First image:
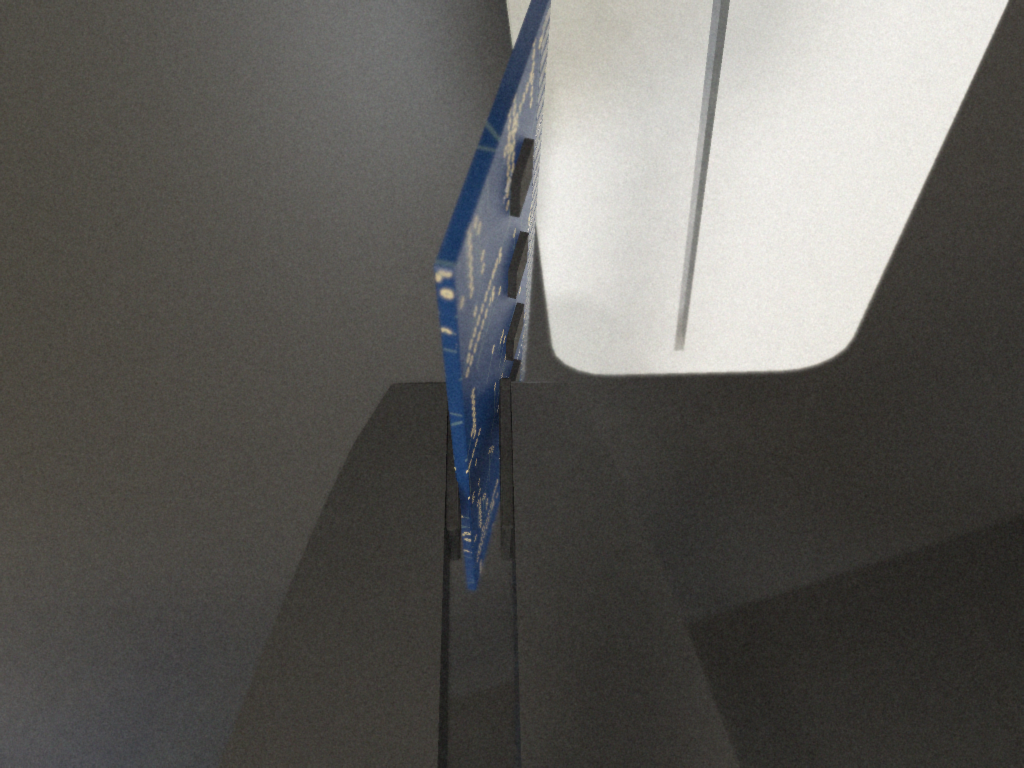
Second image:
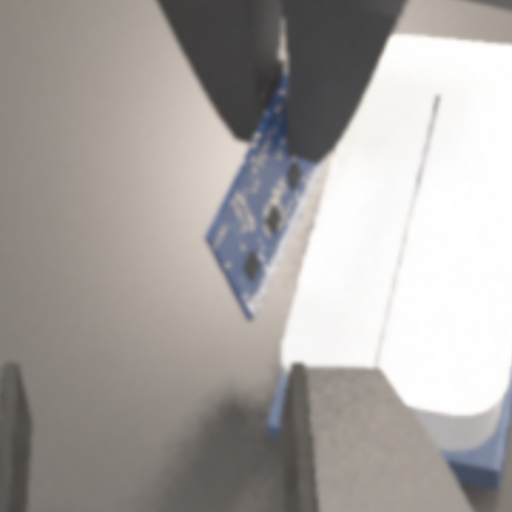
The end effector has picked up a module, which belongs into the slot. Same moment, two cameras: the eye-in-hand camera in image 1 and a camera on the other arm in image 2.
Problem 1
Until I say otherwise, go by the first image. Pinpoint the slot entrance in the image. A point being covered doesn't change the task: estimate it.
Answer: (698, 187)
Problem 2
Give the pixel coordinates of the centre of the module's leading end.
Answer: (526, 276)
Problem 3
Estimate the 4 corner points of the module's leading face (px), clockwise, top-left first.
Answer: (534, 8), (550, 11), (522, 413), (514, 411)
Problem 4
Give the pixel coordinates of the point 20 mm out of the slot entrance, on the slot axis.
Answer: (710, 298)
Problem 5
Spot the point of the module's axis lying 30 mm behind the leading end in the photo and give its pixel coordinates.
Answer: (471, 463)
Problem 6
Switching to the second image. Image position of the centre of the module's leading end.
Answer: (314, 180)
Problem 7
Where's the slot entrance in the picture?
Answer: (409, 221)
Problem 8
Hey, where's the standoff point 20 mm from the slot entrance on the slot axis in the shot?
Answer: (411, 175)
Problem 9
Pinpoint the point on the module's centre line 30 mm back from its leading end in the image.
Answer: (285, 100)
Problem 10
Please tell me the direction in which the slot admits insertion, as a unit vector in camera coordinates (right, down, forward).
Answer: [0.14, 0.46, 0.88]
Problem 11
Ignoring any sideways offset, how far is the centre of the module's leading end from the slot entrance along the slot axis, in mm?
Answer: 14.1 mm
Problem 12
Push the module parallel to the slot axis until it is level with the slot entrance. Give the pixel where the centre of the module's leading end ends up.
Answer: (316, 212)
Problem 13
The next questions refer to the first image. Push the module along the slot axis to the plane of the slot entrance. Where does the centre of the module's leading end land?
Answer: (529, 202)
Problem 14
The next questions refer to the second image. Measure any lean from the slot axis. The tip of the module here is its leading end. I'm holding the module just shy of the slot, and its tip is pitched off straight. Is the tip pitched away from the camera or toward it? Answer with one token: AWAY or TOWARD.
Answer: TOWARD
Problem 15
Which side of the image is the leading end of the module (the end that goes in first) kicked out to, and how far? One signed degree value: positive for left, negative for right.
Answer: -11°
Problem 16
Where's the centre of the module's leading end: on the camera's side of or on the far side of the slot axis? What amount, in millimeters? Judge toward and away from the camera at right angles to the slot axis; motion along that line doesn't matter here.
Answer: Far side, 4.0 mm
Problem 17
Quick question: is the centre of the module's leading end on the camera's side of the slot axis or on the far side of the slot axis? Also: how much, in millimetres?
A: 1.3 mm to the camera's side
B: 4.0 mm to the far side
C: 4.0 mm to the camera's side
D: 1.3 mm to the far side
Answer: B
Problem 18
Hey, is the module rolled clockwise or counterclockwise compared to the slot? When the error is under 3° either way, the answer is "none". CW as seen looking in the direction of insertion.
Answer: Clockwise
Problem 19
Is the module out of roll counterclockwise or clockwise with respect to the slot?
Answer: Clockwise
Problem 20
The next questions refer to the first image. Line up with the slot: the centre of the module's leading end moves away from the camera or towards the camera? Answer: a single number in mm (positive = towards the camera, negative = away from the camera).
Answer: 0.9
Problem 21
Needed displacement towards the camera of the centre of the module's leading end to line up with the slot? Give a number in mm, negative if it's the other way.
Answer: 0.9
